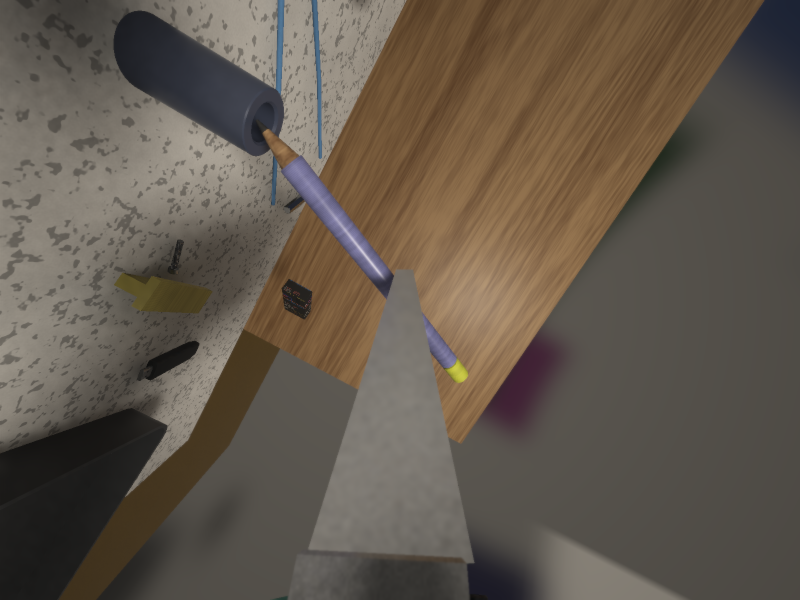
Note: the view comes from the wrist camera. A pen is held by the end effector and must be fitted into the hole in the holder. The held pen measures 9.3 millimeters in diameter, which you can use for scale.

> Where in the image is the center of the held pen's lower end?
(256, 120)
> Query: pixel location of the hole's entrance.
(265, 124)
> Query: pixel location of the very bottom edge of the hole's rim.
(258, 143)
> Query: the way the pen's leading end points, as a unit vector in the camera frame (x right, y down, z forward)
[-0.55, -0.69, -0.46]
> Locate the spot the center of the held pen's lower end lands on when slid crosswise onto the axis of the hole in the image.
(266, 125)
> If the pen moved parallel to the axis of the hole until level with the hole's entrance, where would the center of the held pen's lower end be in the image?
(255, 119)
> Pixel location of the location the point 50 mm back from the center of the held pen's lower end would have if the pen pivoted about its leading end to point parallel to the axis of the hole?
(391, 200)
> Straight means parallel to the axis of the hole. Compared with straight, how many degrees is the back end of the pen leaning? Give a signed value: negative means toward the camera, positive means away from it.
+18.3°
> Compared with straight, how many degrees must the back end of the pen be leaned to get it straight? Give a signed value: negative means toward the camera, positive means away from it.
-18.3°
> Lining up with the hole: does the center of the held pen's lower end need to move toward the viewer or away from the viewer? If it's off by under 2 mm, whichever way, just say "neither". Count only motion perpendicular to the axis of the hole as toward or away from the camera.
away
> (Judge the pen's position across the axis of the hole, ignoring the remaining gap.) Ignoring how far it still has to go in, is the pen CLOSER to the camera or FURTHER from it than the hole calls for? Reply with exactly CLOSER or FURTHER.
CLOSER
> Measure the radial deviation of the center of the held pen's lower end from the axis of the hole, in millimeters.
6.2 mm
